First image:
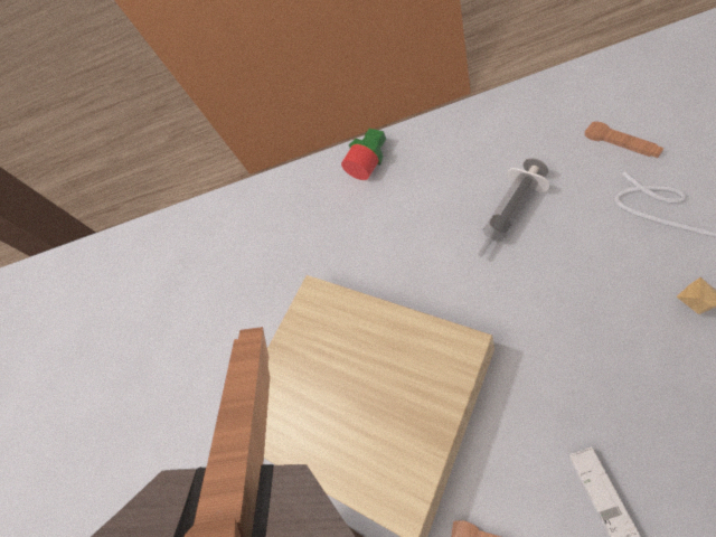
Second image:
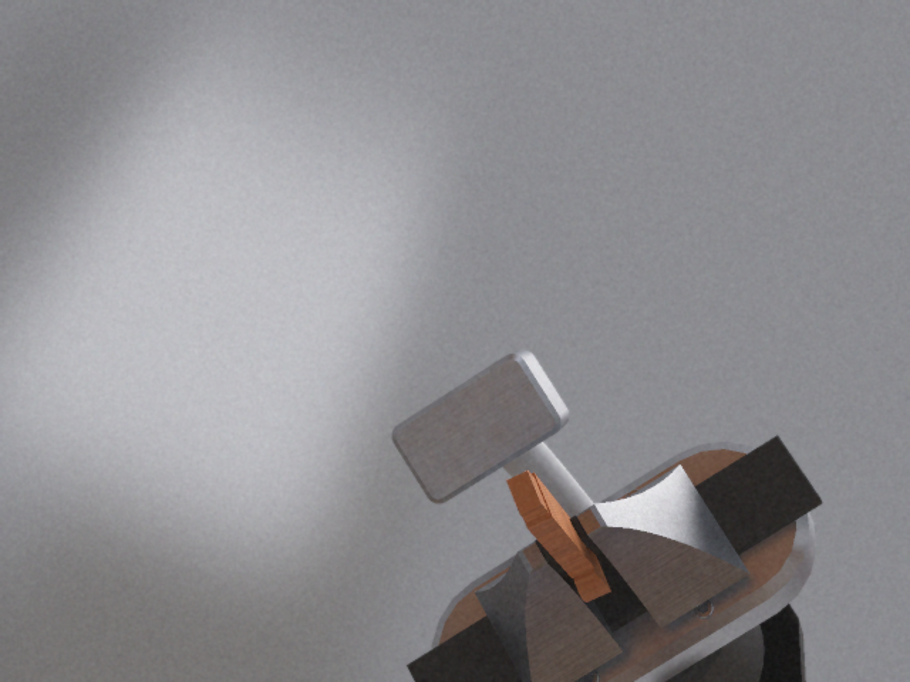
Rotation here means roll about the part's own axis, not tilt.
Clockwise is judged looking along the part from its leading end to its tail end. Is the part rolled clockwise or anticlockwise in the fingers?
Clockwise

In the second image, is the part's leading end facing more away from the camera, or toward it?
Toward

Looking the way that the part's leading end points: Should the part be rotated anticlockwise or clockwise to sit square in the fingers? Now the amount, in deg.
Clockwise, 7°
